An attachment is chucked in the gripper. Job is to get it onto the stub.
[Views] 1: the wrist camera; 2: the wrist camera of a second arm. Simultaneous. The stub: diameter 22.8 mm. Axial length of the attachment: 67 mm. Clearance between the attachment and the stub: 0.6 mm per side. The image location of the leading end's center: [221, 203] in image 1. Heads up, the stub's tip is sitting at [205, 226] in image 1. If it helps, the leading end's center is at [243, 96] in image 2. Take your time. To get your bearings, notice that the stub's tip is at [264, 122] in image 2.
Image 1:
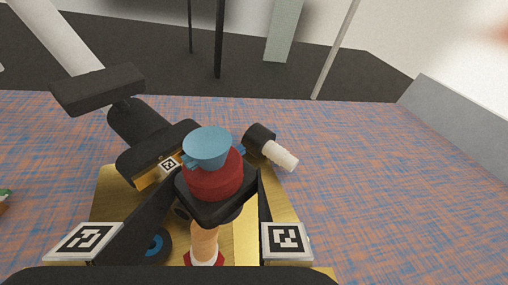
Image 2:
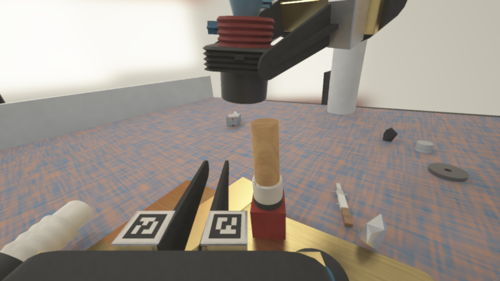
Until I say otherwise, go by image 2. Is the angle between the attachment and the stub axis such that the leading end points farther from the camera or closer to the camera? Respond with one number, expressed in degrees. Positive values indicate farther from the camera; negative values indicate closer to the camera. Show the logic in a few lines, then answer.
If it were straight, the attachment would be seen about 80° from end-on
It's seen about 72° from end-on
Its tail end leans 80 - 72 = 8° closer to the camera, so its leading end points farther from the camera
So: +8
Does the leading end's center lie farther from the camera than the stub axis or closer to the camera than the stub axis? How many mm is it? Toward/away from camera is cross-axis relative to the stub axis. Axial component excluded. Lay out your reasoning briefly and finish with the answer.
Image 2: leading end at [243, 96], stub at [264, 122]
Image 1: leading end at [221, 203], stub at [205, 226]
Let g be the gap along the axis, d the offset away from image 2's camera, and s the offset to the right in image 2
s ≈ -14.7 mm
In image 2 it looks 20.7 mm out along the axis: 0.95 g + 0.31 d + 0.02 s = 20.7
In image 1 it looks 15.9 mm out along the axis: 0.39 g - 0.68 d - 0.62 s = 15.9
Solving: g = 21.4 mm, d = 2.3 mm
So: 2.3 mm farther
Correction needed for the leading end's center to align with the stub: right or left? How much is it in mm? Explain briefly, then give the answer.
Leading end at [243, 96], stub at [264, 122]
Gap along the axis ≈ 21.3 mm
Pushed straight on, it lands at [246, 122]
Its miss has a component of 18.2 px left
Scale that way ≈ 1.24 px/mm
Offset = 18.2 / 1.24 = 14.7 mm
So: 14.7 mm right
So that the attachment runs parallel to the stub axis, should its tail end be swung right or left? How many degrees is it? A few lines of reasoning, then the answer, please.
Leading end at [243, 96]
50 mm back along its center line: [245, 18]
If it were straight, that would be at [237, 20]
The difference has a component of 9.0 px right
At about 1.56 px/mm, that's 9.0 / 1.56 = 5.8 mm
Its tail end leans asin(5.8 / 50) = 7° that way, so its leading end points left
So: 7° left
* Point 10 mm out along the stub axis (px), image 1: [205, 220]
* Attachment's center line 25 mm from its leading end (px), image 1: [217, 184]
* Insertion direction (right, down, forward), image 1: [-0.18, 0.71, 0.68]
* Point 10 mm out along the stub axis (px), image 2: [263, 110]
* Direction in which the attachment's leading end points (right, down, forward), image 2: [-0.04, 0.86, 0.52]
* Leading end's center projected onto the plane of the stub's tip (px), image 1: [220, 215]
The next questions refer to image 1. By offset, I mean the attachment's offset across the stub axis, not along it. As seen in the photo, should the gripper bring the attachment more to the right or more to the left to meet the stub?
It should bring it more to the left.
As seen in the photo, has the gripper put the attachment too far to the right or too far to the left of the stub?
It has put it too far to the right.
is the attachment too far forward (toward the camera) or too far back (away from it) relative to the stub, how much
too far back, 9.3 mm
